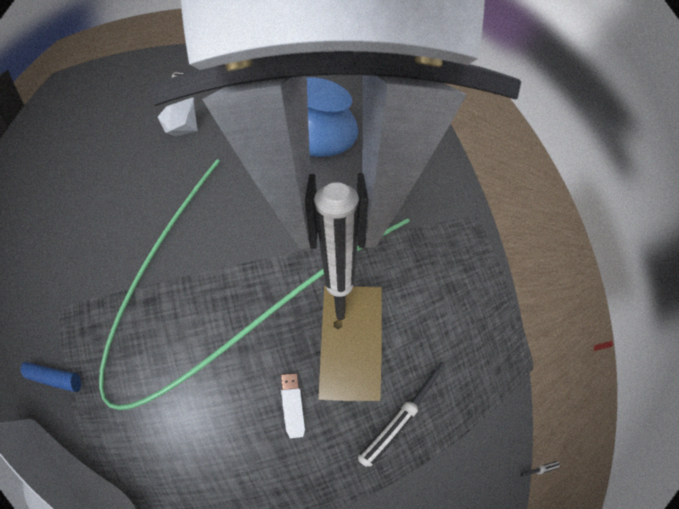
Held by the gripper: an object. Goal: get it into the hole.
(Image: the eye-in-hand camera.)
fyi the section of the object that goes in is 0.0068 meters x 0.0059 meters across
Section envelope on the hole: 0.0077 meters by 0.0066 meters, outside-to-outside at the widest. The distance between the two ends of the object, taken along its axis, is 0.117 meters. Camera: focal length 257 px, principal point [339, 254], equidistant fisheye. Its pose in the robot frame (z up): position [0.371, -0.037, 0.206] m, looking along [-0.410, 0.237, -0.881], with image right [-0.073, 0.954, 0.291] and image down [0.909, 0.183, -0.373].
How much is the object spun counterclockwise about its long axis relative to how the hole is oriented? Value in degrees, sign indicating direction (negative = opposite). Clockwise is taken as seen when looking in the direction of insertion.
+3

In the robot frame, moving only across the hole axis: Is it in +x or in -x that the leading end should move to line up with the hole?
+x

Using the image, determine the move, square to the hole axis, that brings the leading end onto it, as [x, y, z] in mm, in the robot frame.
[4.0, -1.7, -0.6]

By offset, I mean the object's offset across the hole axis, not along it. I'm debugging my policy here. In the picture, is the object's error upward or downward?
Upward

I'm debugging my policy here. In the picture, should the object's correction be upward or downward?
Downward

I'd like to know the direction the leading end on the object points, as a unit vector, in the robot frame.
[0.15, 0.31, -0.94]

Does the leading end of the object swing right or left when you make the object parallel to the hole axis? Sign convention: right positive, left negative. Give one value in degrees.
0

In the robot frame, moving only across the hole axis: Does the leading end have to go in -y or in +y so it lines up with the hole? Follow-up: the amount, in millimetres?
-y, 2 mm

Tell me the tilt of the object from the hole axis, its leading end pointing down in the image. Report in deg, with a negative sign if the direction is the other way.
+9

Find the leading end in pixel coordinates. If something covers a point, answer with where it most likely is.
[340, 316]

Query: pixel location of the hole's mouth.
[338, 324]

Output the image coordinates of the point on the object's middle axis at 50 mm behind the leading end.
[339, 285]

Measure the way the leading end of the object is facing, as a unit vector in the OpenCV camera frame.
[0.02, 0.54, 0.84]

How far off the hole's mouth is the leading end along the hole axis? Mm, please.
Hard to tell when looking along the axis: probably 0 to 17 mm. A side view would help.

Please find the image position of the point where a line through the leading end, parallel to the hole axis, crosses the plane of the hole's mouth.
[340, 319]

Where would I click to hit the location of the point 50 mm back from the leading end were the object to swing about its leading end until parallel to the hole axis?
[338, 300]
